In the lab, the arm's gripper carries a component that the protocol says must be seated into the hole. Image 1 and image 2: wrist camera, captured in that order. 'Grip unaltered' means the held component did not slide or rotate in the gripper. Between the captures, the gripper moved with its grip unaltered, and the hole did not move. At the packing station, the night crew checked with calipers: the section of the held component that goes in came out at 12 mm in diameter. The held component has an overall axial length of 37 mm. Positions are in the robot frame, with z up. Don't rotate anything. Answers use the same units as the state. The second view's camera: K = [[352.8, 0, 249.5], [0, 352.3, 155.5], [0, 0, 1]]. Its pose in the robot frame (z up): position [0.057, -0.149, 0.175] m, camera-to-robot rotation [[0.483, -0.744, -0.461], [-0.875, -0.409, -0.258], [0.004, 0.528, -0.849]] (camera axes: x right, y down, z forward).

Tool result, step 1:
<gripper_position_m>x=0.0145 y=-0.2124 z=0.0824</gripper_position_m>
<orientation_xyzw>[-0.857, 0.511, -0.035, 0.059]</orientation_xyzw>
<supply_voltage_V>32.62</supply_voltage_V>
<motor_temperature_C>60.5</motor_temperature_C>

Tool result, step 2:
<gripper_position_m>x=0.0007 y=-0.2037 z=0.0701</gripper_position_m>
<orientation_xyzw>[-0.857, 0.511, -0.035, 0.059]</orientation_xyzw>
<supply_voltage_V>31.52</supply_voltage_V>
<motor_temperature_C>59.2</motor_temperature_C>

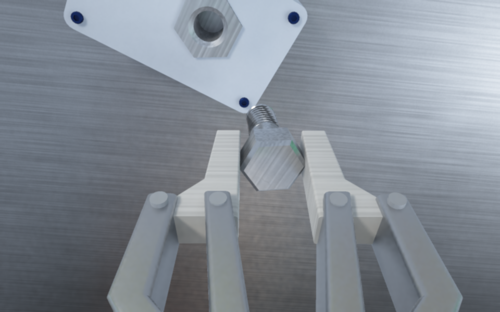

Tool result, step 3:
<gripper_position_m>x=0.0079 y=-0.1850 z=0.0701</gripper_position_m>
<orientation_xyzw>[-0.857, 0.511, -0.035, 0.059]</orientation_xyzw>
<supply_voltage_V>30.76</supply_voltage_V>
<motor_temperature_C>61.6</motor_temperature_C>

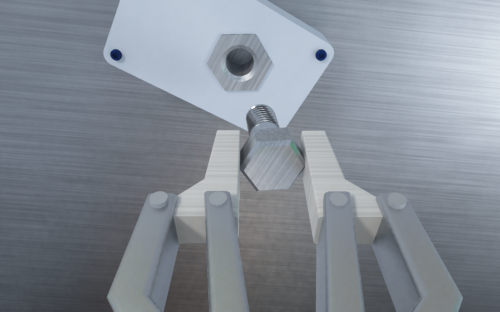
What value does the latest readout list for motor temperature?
61.6 C
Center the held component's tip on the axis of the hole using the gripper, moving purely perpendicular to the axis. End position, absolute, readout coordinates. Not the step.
x=0.0157 y=-0.1708 z=0.0701
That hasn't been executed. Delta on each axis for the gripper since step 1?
x=-0.0066 y=0.0274 z=-0.0123
